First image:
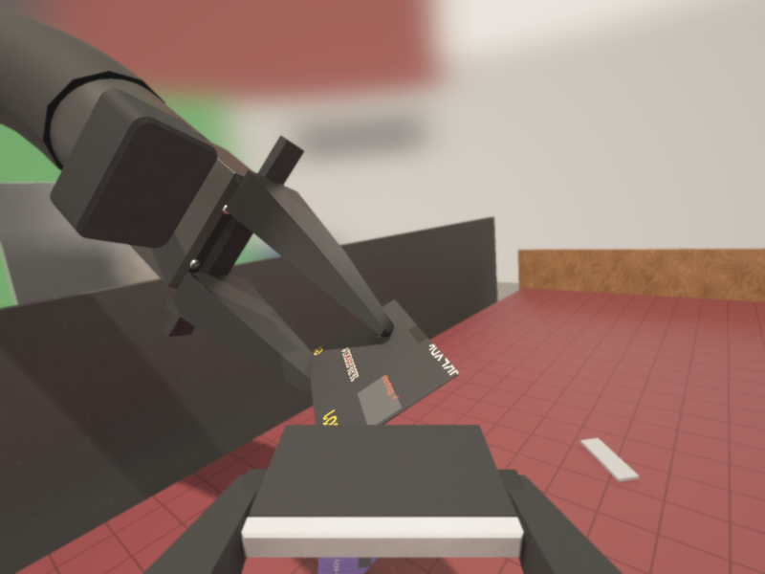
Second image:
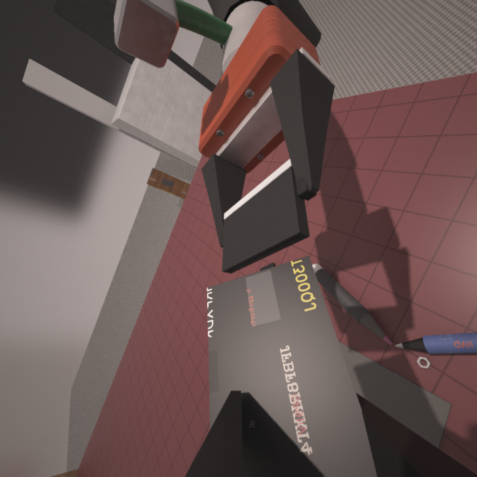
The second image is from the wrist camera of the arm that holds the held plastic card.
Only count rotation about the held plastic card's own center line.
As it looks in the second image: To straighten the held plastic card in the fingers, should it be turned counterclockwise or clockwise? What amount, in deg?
25° clockwise
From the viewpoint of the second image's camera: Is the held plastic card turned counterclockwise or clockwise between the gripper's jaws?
counterclockwise
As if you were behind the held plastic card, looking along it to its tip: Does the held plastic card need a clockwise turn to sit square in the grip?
yes
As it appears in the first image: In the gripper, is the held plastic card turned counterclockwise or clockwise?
clockwise
